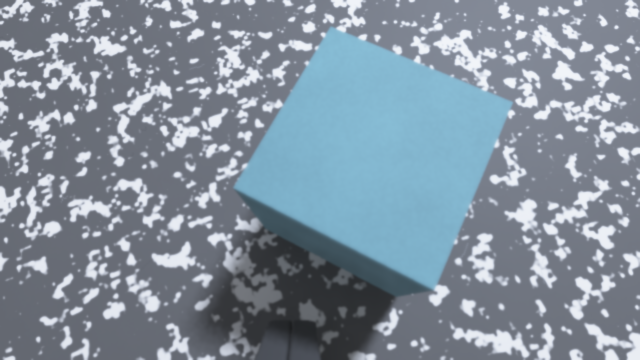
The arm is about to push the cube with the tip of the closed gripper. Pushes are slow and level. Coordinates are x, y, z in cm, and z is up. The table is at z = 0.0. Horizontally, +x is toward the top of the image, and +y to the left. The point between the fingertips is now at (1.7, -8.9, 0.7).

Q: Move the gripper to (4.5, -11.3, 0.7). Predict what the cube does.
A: It slides, and turns counterclockwise by about 25° (seen from above).

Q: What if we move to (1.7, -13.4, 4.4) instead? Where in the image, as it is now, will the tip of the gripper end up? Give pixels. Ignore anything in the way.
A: (519, 336)
